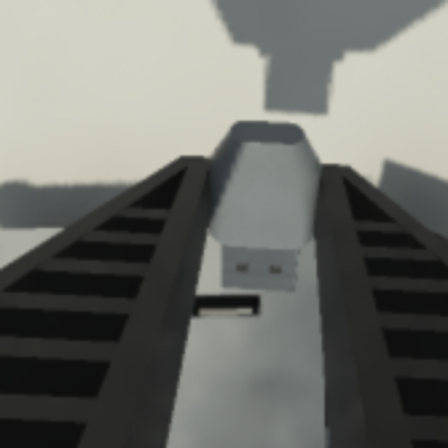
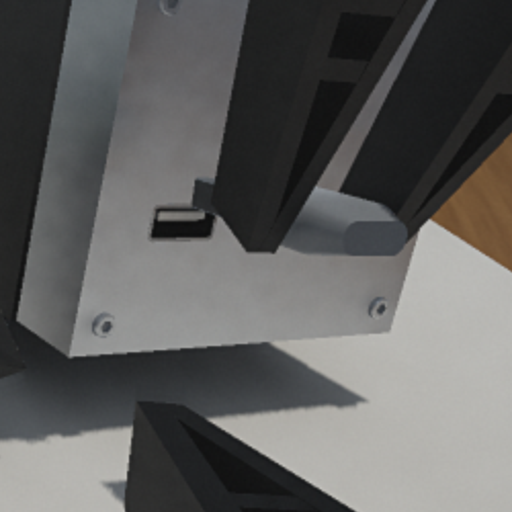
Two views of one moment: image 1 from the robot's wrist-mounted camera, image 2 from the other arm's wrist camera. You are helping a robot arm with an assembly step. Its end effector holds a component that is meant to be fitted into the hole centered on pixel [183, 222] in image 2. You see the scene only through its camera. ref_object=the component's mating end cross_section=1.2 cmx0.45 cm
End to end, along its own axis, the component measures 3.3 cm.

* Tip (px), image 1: (258, 280)
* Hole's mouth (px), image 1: (225, 305)
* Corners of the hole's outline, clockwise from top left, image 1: (193, 296), (260, 294), (259, 315), (190, 316)
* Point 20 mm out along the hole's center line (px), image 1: (216, 224)
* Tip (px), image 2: (225, 193)
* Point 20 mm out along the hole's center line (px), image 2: (263, 263)
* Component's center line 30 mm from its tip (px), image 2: (359, 233)
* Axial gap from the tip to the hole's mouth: 16.4 mm
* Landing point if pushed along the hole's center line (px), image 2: (160, 162)
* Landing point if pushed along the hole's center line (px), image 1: (263, 346)
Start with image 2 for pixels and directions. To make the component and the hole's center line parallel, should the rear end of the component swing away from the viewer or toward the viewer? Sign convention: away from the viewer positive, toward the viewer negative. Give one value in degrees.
8
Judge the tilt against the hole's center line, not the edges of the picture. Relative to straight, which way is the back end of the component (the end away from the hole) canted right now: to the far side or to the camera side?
Camera side
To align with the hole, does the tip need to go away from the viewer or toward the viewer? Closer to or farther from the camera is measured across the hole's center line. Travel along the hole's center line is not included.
Away
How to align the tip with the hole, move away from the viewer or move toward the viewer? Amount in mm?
Away, 10.4 mm
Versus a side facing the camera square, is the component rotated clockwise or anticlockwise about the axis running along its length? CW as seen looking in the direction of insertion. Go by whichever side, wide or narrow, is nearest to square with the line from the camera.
Anticlockwise
